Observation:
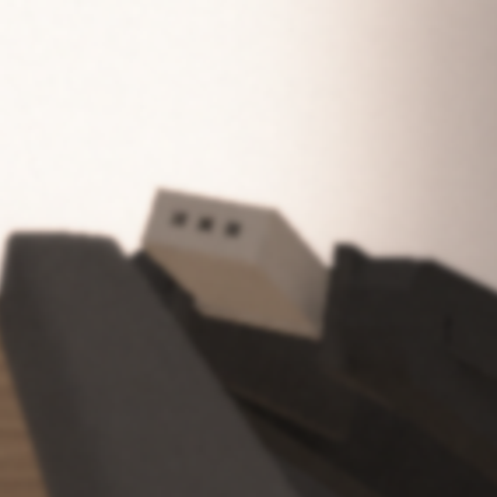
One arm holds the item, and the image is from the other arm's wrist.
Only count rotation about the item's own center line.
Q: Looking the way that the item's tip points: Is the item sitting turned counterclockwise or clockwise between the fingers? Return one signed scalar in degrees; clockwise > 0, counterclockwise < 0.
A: -7
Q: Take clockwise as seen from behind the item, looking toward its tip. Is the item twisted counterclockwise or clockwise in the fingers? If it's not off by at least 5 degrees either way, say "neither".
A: counterclockwise
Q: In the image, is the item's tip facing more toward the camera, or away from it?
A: toward
